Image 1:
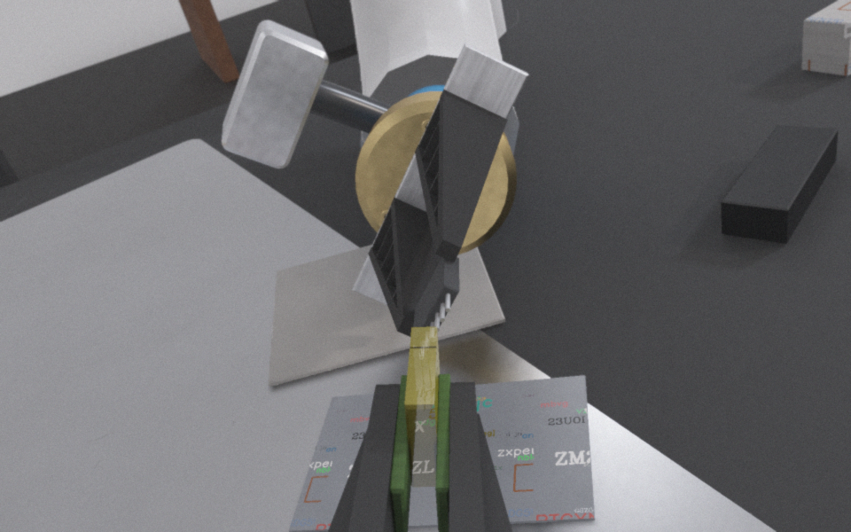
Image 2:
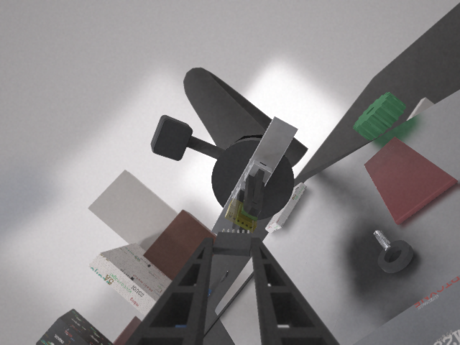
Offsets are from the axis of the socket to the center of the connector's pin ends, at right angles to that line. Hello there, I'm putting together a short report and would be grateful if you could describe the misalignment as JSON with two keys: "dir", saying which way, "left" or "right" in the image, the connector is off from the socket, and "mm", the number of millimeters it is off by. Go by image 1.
{"dir": "right", "mm": 1.2}

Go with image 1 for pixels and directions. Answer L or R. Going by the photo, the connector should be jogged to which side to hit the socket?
L

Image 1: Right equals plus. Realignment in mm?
-1.2 mm

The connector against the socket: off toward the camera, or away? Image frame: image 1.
toward the camera

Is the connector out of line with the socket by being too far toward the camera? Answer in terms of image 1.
Yes

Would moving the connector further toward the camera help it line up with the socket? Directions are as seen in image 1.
No
